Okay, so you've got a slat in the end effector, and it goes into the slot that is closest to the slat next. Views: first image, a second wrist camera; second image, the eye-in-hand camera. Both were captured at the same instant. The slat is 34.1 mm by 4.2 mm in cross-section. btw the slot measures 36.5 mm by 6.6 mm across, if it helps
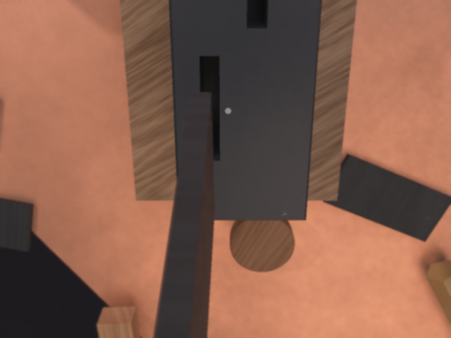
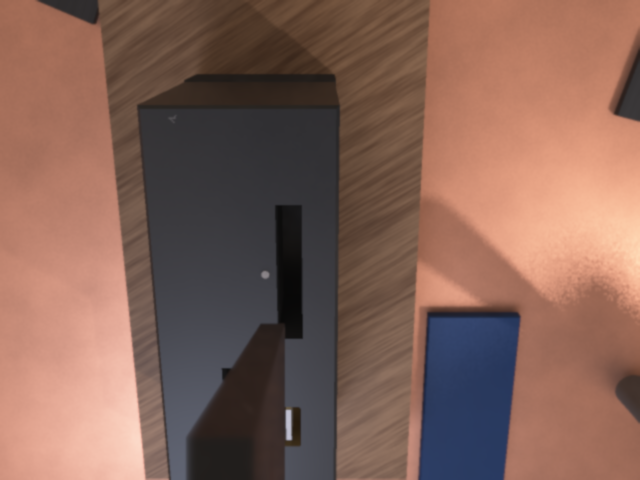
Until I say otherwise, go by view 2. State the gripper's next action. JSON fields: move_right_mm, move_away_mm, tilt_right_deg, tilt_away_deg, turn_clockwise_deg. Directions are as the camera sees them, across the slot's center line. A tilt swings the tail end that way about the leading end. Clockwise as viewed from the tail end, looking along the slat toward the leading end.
{"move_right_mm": -0.2, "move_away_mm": -5.0, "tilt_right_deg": 1, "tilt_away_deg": 20, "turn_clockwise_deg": 0}
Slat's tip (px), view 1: x=203, y=157
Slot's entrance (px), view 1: x=210, y=110
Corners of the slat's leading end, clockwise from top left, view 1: x=190, y=91, x=211, y=91, x=214, y=210, x=197, y=209
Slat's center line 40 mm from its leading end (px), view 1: x=188, y=323
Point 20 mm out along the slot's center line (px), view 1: x=208, y=128
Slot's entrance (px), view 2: x=289, y=274
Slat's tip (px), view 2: x=272, y=421
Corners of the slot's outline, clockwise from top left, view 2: x=274, y=204, x=301, y=204, x=302, y=339, x=277, y=339
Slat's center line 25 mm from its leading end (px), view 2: x=265, y=465
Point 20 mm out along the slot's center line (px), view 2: x=285, y=306
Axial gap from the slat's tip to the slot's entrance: 57.7 mm
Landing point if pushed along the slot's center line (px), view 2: x=288, y=292
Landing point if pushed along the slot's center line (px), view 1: x=211, y=96
